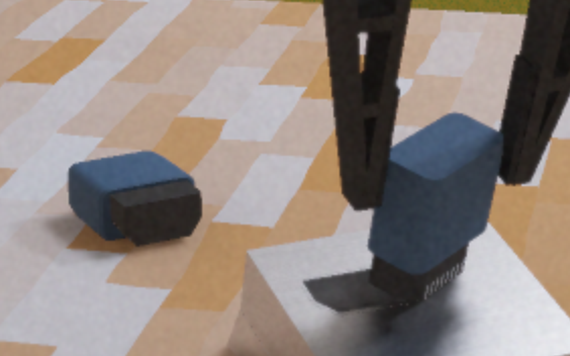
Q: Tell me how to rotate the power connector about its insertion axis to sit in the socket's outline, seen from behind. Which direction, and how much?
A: Clockwise, 27 degrees
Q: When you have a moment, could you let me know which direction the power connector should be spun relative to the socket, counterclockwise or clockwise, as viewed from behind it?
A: Clockwise
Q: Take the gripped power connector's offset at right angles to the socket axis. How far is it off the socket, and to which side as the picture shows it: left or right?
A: 12.0 mm to the right
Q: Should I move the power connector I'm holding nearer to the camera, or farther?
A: I should move it nearer.
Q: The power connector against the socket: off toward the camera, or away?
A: away
